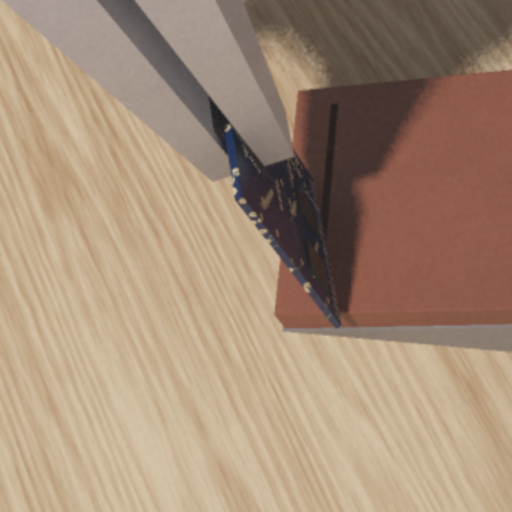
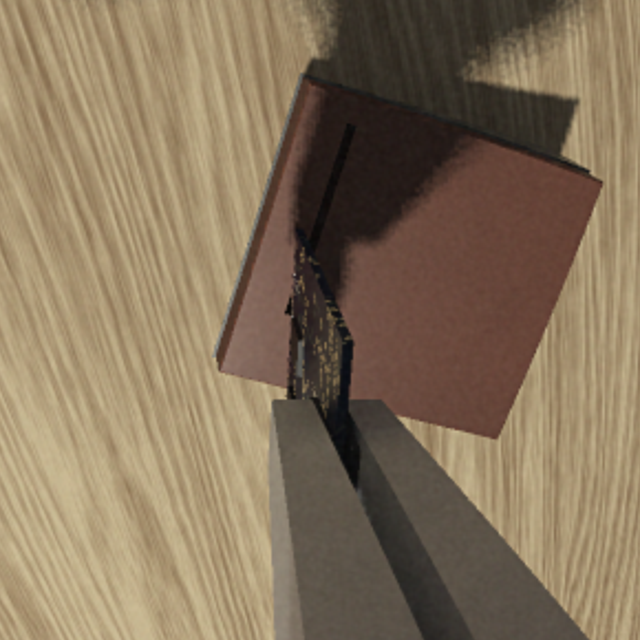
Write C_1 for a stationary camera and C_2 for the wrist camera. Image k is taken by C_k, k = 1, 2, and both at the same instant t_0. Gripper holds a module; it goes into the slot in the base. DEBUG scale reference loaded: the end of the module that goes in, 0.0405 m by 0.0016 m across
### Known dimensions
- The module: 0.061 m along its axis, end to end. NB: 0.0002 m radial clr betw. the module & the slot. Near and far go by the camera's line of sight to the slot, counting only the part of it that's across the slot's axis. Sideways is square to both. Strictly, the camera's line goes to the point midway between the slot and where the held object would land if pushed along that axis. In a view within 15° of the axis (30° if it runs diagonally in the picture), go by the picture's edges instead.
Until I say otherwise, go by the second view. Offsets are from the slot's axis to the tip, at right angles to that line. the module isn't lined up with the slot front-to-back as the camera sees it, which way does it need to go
forward, toward the camera

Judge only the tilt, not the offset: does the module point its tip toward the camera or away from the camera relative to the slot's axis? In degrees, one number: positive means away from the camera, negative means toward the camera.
2

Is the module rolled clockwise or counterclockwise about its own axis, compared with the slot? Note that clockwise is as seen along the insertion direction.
Counterclockwise
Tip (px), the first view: (324, 251)
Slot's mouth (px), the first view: (328, 174)
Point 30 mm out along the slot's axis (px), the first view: (291, 109)
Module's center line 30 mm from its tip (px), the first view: (280, 189)
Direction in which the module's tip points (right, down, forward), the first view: [0.37, 0.46, 0.80]
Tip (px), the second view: (294, 325)
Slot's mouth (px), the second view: (320, 222)
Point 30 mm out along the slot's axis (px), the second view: (348, 270)
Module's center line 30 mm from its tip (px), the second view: (311, 385)
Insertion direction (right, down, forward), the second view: [0.00, -0.40, 0.92]
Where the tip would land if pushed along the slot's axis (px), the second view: (292, 322)
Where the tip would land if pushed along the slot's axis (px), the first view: (326, 254)
